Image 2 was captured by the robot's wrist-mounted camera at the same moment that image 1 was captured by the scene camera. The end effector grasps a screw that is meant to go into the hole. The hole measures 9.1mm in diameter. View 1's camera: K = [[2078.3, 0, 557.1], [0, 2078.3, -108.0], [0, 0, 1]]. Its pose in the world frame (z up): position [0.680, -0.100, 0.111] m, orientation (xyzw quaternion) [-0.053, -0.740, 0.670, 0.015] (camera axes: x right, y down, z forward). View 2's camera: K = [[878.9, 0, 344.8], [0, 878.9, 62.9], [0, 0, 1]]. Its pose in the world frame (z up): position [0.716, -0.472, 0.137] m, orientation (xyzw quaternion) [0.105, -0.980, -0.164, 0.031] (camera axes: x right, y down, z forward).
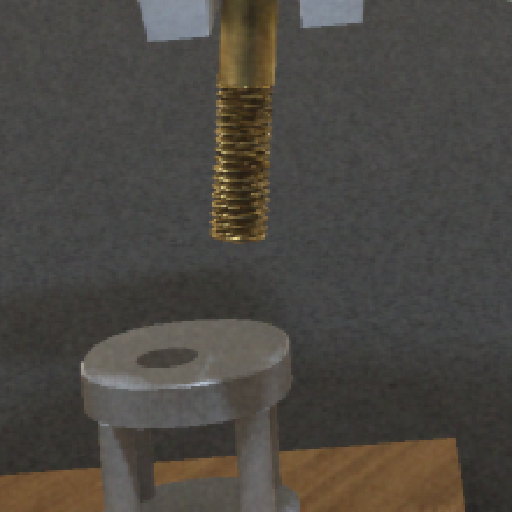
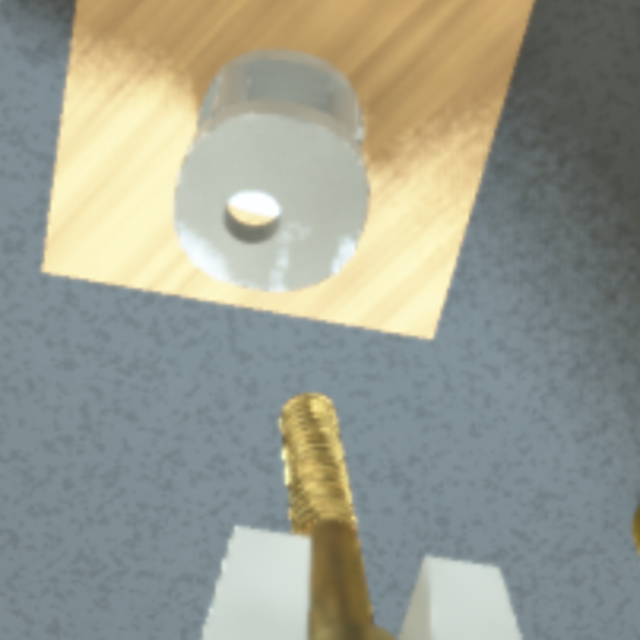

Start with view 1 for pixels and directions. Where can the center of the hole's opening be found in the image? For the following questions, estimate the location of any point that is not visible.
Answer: x=167, y=357
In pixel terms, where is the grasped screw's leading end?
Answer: x=238, y=236
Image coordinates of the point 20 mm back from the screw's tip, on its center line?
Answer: x=245, y=94
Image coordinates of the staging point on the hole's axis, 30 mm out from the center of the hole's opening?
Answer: x=153, y=158
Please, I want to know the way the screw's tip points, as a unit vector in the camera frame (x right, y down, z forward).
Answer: [-0.06, 1.00, 0.07]
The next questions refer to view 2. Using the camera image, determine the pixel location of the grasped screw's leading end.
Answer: x=307, y=413
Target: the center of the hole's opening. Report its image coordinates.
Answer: x=251, y=218
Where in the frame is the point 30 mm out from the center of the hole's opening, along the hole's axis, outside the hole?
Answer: x=234, y=337
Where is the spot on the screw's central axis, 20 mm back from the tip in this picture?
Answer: x=324, y=531
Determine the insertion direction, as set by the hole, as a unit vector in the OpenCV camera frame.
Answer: [-0.03, -0.33, 0.94]
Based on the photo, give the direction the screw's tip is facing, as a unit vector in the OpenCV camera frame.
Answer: [-0.14, -0.33, 0.93]
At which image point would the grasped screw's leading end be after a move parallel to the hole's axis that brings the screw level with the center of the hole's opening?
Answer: x=309, y=320
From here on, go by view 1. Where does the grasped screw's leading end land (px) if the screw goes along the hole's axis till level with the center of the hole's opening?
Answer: x=248, y=388
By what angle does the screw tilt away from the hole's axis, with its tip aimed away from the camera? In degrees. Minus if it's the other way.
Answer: 0
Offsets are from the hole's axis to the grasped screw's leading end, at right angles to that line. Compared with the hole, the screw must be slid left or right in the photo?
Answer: Left
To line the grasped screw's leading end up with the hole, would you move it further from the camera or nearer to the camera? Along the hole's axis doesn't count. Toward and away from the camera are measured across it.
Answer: further
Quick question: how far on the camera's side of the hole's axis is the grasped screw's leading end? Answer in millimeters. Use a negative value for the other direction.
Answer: +17.8
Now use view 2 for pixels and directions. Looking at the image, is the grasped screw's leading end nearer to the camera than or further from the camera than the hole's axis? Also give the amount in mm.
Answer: 18.2 mm further
